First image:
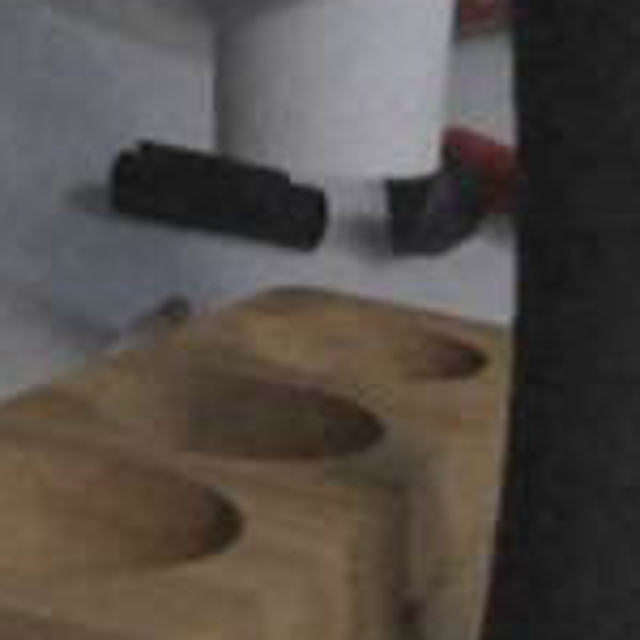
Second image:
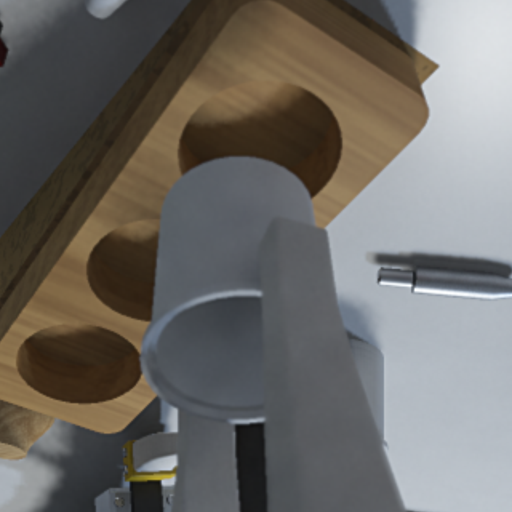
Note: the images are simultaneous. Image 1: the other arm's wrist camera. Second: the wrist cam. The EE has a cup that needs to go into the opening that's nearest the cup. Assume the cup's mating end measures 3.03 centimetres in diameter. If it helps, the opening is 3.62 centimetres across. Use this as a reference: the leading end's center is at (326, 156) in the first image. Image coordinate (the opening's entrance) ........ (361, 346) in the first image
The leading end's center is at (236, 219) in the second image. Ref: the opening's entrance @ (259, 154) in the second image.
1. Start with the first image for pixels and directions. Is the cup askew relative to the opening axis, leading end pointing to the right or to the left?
Right
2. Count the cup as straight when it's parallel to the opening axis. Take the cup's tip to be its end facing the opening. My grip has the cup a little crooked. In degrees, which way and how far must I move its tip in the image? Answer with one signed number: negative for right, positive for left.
2°
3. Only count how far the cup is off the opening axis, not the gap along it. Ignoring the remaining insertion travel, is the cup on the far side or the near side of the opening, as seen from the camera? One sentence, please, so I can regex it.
It is on the far side.
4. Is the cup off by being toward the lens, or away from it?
Away from the lens, 1 mm.
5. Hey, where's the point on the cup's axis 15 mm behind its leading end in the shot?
(331, 38)
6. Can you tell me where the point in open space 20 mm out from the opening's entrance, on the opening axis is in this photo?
(374, 201)
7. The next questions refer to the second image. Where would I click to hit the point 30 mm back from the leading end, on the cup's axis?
(241, 331)
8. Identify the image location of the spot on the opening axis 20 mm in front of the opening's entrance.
(266, 214)
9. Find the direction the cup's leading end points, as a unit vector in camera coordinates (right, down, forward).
[0.01, -0.77, 0.64]
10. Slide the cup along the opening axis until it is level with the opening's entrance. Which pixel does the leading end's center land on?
(230, 144)
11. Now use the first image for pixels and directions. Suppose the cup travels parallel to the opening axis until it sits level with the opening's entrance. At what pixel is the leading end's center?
(312, 338)
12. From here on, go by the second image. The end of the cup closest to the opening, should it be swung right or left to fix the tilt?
It should be swung left.
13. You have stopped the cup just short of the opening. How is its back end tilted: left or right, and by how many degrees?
Left, 2°
